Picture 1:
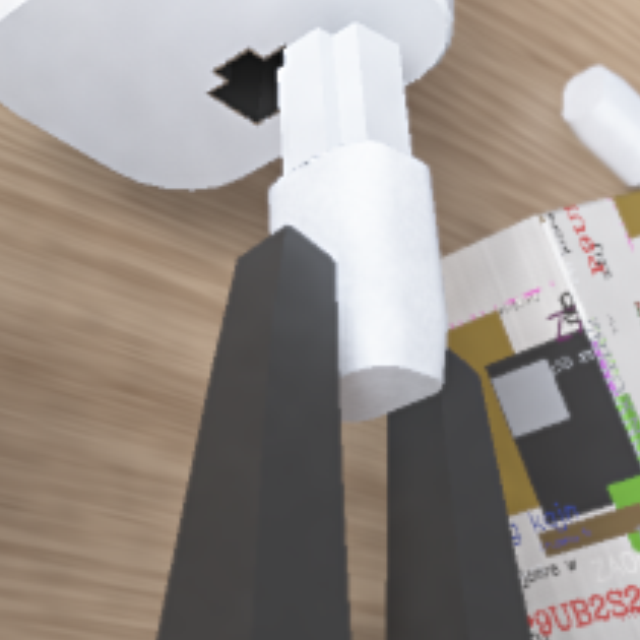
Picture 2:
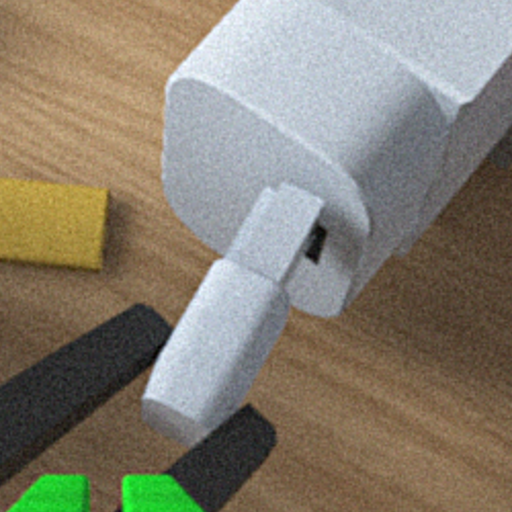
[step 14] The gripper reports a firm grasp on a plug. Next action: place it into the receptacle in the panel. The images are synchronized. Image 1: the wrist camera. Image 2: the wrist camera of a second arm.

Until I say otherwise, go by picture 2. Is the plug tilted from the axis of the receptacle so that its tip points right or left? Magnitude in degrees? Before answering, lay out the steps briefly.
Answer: Tip at (299, 208)
30 mm back along its center line: (201, 379)
If it were straight, that would be at (170, 360)
The difference has a component of 36.0 px right
At about 7.24 px/mm, that's 36.0 / 7.24 = 5.0 mm
Its rear end leans asin(5.0 / 30) = 10° that way, so its tip points left
Final answer: 10° left

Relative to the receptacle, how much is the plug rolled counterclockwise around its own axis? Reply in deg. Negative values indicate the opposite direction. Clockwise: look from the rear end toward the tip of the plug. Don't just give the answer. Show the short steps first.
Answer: Across its tip, its midline runs from (272, 195) to (326, 222)
Matched to the receptacle, that would run from (272, 195) to (326, 221)
So it's rolled about 0°
Final answer: 0

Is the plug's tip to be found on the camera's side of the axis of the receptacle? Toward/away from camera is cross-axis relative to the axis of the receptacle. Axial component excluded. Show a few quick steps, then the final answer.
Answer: Picture 2: tip at (299, 208), receptacle at (302, 233)
Picture 1: tip at (337, 55), receptacle at (270, 86)
Let g be the gap along the axis, d the offset away from picture 2's camera, and s the offset to the right in picture 2
s ≈ -2.8 mm
In picture 2 it looks -2.5 mm out along the axis: 0.91 g + 0.41 d = -2.5
In picture 1 it looks 6.7 mm across the axis (right is positive): -0.77 d + 0.64 s = 6.7
Solving: g = 2.2 mm, d = -11.0 mm
Final answer: yes

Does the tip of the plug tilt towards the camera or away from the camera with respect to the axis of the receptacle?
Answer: away
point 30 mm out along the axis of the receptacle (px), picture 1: (243, 321)
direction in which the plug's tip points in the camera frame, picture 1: [-0.08, -0.84, 0.54]
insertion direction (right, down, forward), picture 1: [0.05, -0.77, 0.63]
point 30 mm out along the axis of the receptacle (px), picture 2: (180, 378)
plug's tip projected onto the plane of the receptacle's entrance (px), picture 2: (308, 197)
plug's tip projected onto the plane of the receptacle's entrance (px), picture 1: (338, 40)
